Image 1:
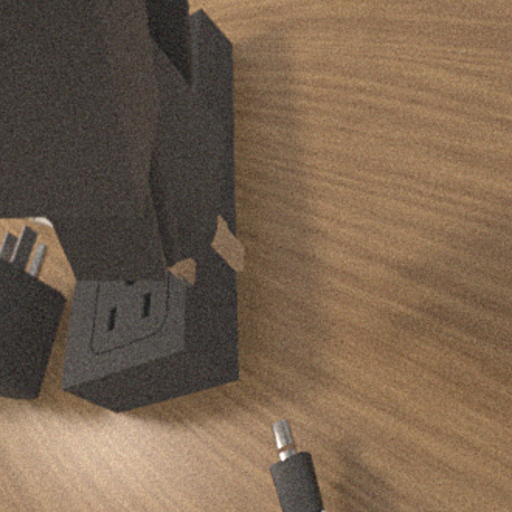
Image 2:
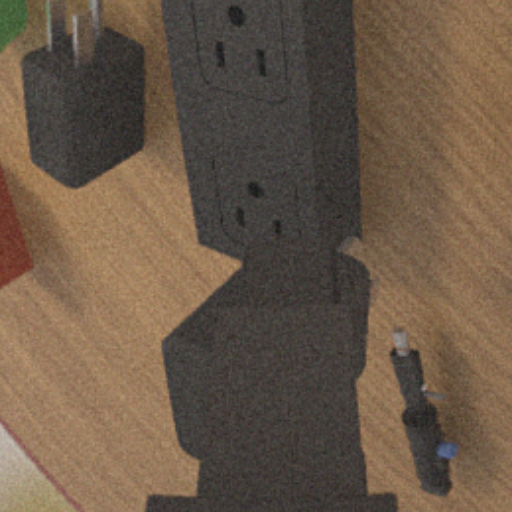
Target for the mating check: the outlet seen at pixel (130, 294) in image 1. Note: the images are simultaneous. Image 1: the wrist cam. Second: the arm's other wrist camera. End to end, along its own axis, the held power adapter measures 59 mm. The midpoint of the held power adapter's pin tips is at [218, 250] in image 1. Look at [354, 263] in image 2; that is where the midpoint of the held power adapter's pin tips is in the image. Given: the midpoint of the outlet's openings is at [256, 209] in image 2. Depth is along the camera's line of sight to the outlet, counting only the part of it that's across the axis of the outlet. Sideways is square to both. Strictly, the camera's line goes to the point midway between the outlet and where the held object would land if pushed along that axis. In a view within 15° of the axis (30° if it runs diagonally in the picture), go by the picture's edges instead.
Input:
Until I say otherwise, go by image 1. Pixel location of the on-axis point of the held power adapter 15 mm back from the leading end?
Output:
[181, 211]

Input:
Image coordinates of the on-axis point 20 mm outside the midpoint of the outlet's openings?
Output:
[74, 259]

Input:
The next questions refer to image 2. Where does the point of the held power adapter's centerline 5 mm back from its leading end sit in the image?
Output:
[345, 274]

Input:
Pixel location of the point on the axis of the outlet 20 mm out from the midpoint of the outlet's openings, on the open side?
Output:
[209, 248]

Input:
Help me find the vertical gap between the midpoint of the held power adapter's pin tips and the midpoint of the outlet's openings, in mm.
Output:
5 mm

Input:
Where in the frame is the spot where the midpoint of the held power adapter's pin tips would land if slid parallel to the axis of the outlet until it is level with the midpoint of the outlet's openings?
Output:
[363, 252]

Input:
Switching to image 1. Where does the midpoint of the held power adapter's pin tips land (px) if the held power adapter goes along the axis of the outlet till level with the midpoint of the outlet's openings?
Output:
[230, 260]

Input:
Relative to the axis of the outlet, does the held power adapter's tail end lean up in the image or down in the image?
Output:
up

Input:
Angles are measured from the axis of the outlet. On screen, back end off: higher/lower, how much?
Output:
Higher, 5.9°

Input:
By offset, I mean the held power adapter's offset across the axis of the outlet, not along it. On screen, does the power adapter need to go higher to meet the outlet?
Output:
No

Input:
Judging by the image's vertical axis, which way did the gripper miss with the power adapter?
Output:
Up

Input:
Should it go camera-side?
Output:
No.

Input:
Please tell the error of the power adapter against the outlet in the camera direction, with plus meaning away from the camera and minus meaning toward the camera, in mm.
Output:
-25 mm
